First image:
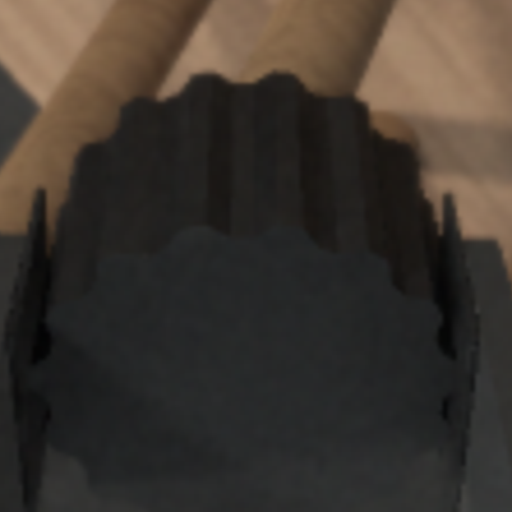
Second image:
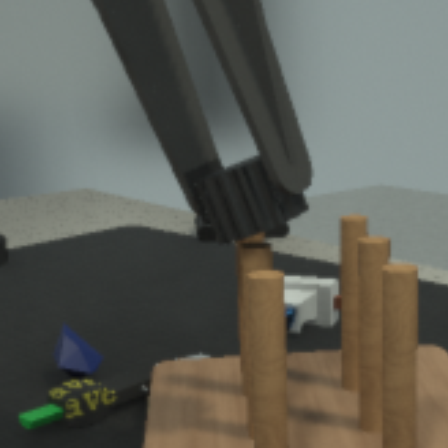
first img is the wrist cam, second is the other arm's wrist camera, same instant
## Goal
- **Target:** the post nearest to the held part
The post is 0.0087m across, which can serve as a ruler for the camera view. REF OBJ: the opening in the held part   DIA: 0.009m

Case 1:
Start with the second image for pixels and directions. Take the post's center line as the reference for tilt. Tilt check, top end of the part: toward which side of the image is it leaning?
Left

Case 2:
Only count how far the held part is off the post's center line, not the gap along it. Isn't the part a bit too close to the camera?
No

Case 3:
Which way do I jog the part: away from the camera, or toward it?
toward

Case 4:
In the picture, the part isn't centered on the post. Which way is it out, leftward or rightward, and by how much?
Rightward, 2.1 mm

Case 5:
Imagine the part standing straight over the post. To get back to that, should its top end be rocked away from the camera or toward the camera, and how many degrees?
Toward the camera, 4 degrees.
